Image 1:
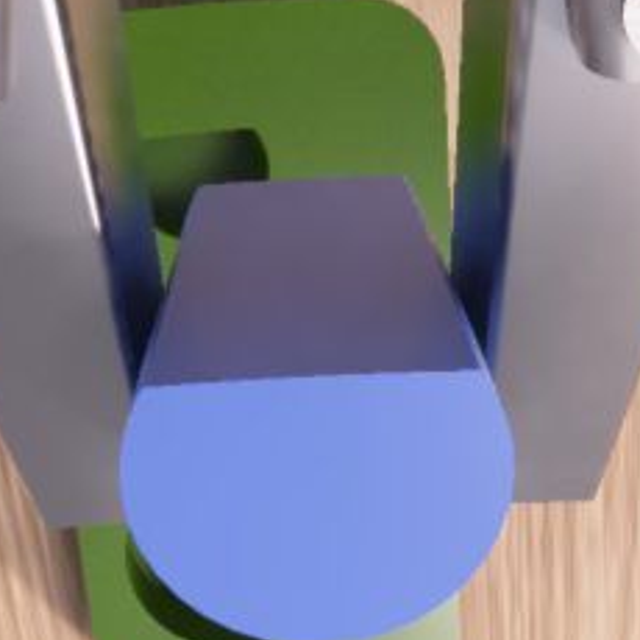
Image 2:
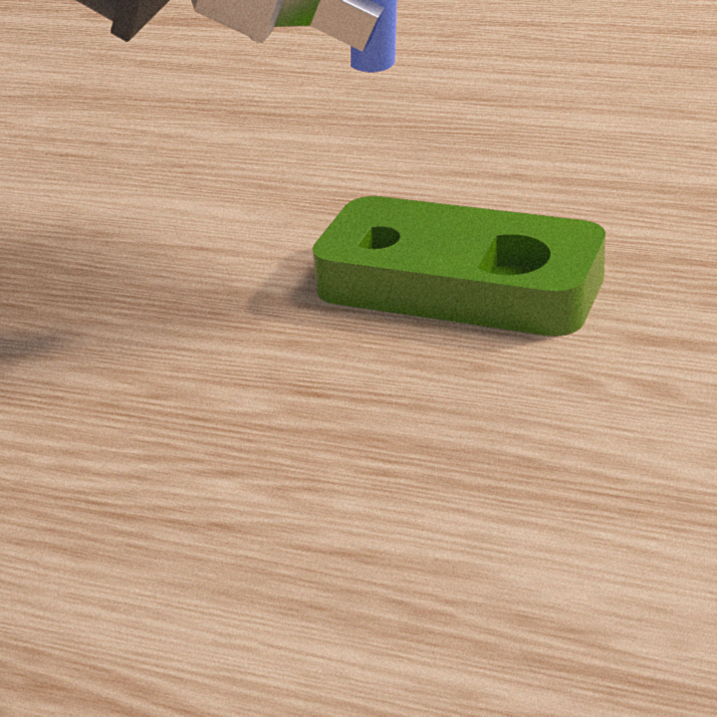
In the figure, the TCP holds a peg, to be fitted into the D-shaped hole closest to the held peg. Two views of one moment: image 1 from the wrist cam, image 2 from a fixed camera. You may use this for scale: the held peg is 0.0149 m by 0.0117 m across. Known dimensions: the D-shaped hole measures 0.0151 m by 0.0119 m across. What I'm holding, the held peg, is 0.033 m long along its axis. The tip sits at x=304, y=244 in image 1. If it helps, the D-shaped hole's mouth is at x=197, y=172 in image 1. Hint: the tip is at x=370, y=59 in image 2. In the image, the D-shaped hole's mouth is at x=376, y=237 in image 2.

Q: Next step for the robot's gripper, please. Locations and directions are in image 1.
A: Tilt the peg's rear end 6.5 degrees right and 7.9 degrees up in the image, pivoting on its tip. Move the peg 3.8 mm left. Then slide it straight in.
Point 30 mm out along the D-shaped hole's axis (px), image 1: x=214, y=196
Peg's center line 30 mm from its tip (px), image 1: x=315, y=444
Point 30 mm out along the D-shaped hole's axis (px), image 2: x=370, y=153
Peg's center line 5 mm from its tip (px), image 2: x=371, y=44
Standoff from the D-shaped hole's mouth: 59.6 mm
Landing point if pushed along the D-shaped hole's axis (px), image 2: x=382, y=232
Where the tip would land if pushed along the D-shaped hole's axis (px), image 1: x=233, y=175
